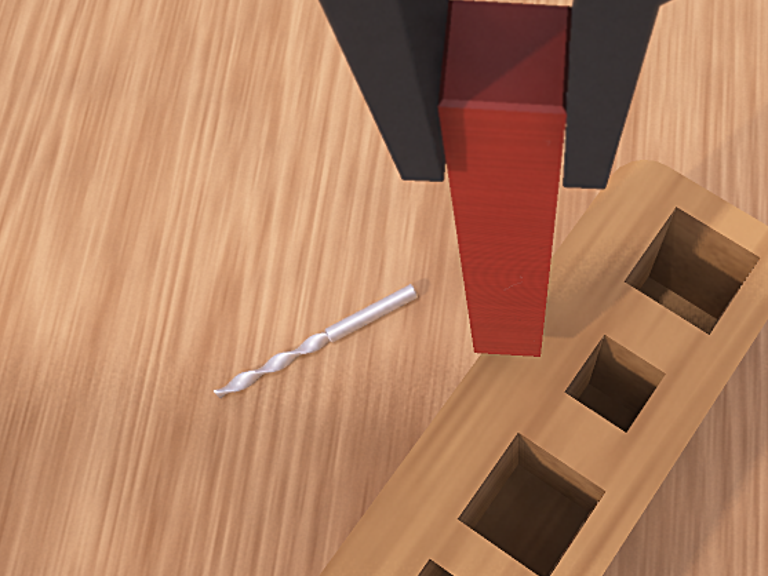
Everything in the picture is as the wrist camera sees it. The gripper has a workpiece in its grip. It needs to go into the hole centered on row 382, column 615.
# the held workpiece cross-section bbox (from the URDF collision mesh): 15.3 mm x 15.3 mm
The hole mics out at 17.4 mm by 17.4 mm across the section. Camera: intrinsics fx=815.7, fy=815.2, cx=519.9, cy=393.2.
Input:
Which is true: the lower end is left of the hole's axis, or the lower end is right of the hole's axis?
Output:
Left
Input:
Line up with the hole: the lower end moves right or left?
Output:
Right
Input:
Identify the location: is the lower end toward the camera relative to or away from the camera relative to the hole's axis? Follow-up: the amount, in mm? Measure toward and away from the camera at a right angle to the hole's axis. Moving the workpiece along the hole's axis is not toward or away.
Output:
Away, 7.5 mm
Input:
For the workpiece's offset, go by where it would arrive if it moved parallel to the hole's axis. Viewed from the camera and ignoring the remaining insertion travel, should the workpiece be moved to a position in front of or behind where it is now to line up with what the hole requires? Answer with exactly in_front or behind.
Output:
in_front
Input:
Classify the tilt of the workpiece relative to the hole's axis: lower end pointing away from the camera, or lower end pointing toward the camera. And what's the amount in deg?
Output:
Toward, 1°
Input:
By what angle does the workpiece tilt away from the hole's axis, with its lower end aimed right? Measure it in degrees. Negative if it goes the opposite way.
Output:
0
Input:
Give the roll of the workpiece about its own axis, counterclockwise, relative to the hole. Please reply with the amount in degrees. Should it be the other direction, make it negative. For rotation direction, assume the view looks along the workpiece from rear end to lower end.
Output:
31
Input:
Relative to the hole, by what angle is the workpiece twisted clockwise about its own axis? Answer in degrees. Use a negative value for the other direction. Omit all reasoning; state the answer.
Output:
-31
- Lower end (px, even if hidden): [509, 324]
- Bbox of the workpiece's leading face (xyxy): [477, 294, 541, 355]
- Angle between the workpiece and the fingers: 3°
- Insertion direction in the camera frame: [0.00, 0.25, 0.97]
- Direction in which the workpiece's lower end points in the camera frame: [-0.01, 0.26, 0.96]
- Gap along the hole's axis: 6.5 mm
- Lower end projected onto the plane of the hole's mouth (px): [509, 333]
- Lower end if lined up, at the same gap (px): [618, 375]
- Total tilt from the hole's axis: 1°
